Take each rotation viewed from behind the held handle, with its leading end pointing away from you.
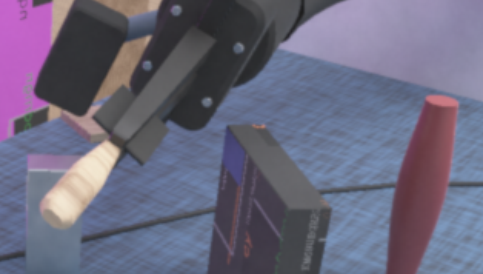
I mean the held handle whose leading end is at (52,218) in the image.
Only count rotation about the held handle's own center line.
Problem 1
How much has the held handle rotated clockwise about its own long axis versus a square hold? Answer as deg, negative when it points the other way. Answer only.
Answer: -15
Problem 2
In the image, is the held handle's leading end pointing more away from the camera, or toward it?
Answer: Toward
